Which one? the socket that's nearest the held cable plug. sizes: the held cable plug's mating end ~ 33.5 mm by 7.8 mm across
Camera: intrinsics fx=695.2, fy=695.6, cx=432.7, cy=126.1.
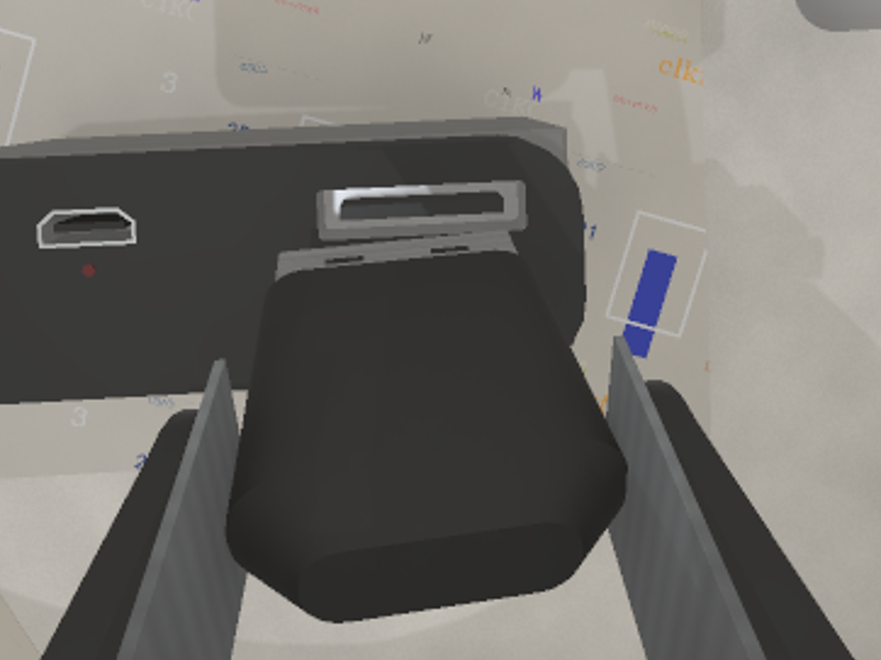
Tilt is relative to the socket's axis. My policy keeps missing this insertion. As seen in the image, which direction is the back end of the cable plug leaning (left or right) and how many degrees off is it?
Right, 5.8 degrees

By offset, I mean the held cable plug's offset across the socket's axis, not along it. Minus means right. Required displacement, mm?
-3.9 mm

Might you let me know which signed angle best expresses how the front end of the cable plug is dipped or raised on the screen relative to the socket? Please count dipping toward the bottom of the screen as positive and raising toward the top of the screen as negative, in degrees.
-17.0°

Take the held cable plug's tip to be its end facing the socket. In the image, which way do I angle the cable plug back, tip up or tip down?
Tip down

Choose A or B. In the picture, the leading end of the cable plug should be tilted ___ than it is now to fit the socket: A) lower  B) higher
A

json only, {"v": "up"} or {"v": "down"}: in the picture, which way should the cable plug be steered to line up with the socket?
{"v": "up"}

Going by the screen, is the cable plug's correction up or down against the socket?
The correction is up on the screen.
